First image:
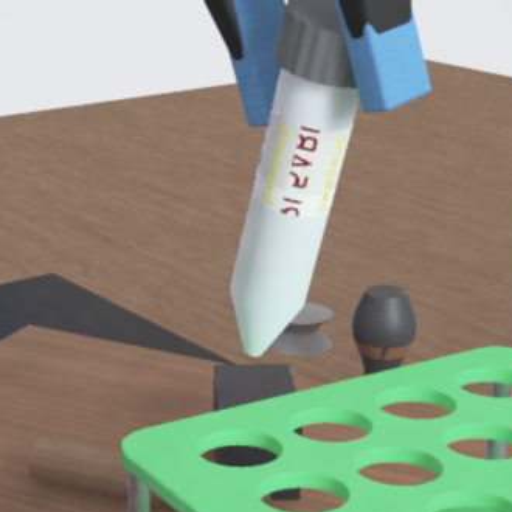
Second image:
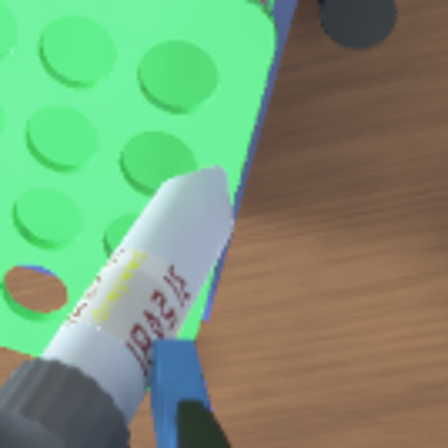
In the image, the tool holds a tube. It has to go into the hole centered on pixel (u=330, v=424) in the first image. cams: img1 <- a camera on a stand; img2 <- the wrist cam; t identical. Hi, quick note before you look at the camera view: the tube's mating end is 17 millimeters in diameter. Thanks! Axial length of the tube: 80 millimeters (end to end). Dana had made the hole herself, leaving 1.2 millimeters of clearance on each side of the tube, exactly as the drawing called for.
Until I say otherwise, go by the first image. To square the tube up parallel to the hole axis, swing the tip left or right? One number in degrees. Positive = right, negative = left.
11
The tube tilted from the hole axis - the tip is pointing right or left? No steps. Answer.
Left
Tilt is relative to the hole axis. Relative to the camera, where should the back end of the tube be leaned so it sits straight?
Away from the camera
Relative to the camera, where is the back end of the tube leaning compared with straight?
Toward the camera
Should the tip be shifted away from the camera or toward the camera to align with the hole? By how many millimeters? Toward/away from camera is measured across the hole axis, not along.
Toward, 3.6 mm
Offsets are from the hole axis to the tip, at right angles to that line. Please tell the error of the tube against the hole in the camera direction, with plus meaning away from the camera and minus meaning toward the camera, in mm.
+3.6 mm
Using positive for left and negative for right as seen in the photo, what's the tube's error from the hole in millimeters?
+18.4 mm
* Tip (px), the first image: (252, 351)
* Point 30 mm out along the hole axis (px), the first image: (336, 302)
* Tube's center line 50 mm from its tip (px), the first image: (302, 154)
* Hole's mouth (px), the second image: (157, 165)
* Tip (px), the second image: (218, 173)
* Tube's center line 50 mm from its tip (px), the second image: (123, 327)
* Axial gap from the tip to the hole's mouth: 16.2 mm
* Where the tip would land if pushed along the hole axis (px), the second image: (222, 135)
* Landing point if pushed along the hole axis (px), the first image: (251, 415)
